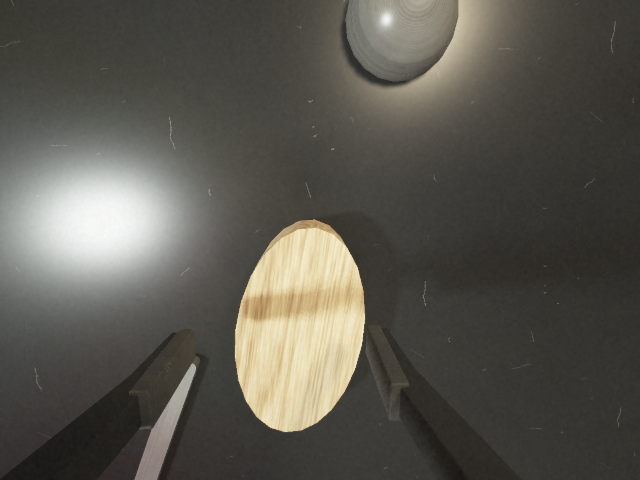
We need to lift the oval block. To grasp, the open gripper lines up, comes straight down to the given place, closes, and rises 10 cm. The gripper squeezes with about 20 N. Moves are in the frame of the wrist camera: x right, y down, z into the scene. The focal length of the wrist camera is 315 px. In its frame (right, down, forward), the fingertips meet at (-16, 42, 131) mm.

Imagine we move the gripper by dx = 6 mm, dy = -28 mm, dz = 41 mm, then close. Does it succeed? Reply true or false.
true
